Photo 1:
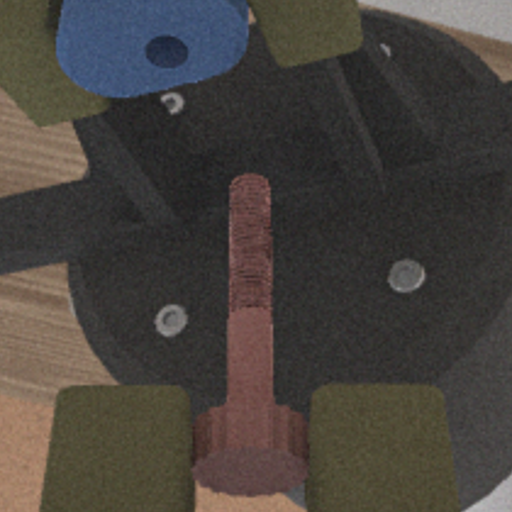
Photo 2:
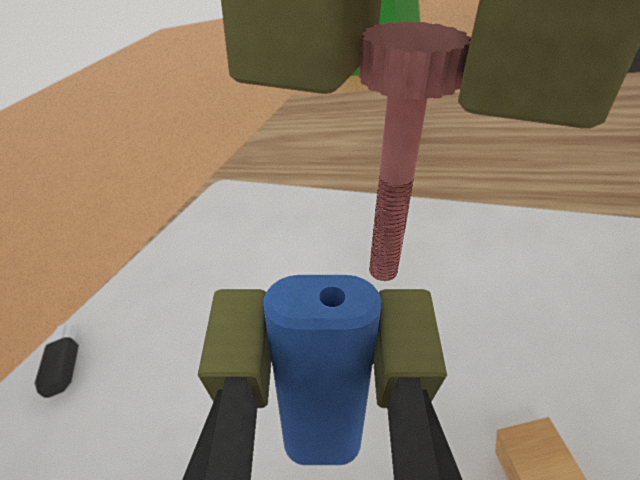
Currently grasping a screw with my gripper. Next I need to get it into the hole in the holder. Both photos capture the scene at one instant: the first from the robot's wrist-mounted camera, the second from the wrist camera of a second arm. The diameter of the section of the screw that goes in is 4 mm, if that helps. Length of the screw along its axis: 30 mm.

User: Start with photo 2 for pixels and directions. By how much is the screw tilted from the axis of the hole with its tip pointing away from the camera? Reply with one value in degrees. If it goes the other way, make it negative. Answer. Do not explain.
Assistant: 0
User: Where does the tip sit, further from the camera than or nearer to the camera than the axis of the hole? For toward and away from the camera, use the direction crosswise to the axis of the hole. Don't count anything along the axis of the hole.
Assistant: Nearer
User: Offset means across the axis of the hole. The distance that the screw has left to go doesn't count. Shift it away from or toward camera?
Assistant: Away
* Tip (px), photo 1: [250, 186]
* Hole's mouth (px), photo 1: [166, 52]
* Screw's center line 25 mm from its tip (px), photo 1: [250, 416]
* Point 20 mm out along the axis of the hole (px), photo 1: [155, 202]
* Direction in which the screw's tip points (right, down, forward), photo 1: [-0.02, -0.78, 0.62]
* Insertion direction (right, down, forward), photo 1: [-0.02, -0.78, 0.62]
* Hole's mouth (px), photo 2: [332, 296]
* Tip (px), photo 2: [383, 271]
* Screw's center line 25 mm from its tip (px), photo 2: [408, 90]
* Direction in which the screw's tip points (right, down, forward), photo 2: [0.00, 0.76, 0.65]
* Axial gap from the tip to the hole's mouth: 13.9 mm
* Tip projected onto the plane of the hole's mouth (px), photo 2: [374, 332]
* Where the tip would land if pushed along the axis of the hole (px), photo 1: [250, 87]
